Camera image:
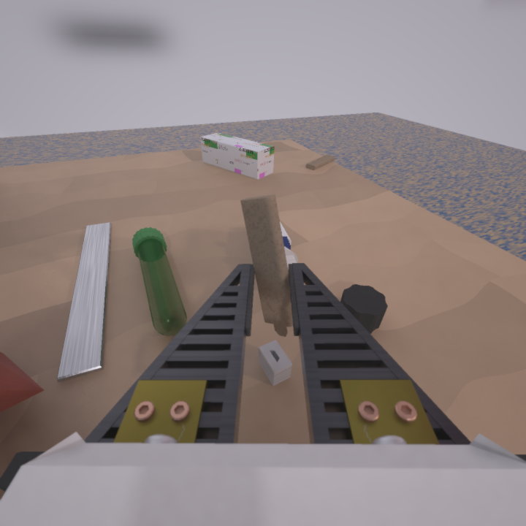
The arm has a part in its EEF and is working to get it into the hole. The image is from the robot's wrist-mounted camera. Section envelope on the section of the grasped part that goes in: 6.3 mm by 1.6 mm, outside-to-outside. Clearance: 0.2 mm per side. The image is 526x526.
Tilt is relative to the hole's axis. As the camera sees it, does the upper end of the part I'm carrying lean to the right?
No
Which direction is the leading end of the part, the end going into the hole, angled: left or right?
right
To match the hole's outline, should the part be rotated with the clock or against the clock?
with
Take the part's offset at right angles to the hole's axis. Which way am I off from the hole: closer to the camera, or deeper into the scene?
Deeper into the scene.
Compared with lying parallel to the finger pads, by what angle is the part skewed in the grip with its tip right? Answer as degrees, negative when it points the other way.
9
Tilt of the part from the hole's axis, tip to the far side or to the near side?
Near side
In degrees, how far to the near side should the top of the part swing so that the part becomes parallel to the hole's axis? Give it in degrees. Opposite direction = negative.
17
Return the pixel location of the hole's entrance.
(275, 355)
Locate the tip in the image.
(282, 335)
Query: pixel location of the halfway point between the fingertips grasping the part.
(271, 267)
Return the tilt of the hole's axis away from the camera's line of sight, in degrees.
35°
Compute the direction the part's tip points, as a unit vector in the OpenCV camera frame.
[0.18, 0.93, 0.33]
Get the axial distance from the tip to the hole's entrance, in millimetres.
12 mm
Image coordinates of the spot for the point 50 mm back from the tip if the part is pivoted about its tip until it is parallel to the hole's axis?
(293, 235)
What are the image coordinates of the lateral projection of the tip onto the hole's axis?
(276, 338)
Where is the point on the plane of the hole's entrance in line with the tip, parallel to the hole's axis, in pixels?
(281, 352)
